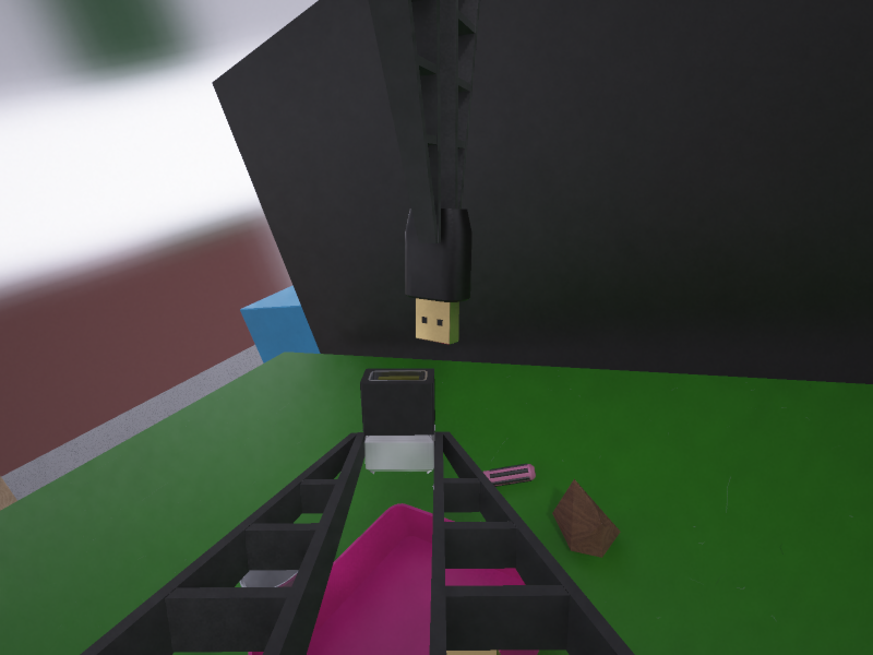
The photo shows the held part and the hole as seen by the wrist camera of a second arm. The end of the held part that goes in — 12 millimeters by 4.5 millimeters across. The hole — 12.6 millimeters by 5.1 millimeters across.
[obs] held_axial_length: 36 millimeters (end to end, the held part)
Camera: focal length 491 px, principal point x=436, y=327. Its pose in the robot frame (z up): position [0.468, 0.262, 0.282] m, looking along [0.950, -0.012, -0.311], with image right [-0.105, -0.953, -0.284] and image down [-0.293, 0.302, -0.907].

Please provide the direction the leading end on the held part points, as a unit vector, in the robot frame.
[-0.07, 0.30, -0.95]
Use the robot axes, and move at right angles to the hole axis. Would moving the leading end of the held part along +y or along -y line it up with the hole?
+y
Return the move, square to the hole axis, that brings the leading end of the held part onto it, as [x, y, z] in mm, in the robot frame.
[-23.4, 11.1, 3.1]
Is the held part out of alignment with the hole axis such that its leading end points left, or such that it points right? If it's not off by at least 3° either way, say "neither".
neither
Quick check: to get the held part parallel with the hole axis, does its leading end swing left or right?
Right
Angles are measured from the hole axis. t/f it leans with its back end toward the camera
false
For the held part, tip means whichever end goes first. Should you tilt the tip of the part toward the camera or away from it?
away
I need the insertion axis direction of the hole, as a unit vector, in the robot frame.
[0.00, 0.27, -0.96]
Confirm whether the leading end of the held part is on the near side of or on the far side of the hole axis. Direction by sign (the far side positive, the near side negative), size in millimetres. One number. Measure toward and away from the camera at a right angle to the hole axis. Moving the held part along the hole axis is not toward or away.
24.0
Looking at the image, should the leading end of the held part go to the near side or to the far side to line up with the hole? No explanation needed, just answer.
Near side
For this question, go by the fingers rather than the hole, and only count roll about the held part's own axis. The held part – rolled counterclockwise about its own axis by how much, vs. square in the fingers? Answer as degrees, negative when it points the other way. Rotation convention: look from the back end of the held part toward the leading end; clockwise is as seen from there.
-16
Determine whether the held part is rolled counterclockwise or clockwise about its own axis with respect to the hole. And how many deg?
Clockwise, 36°
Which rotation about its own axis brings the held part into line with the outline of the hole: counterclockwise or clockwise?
Counterclockwise
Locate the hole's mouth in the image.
x=398, y=375
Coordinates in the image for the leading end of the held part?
x=436, y=339
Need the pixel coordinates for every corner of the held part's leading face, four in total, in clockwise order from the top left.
x=415, y=338, x=424, y=335, x=459, y=341, x=449, y=344
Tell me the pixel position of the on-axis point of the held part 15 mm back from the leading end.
x=437, y=286
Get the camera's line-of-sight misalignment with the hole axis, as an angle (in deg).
67°
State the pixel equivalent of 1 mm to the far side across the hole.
1.7
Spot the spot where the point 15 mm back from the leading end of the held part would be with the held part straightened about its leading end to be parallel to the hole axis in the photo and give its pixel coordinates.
x=435, y=287
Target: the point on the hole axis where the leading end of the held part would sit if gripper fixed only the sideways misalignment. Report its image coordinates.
x=398, y=374
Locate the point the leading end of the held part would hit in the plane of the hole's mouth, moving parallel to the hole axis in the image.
x=436, y=341
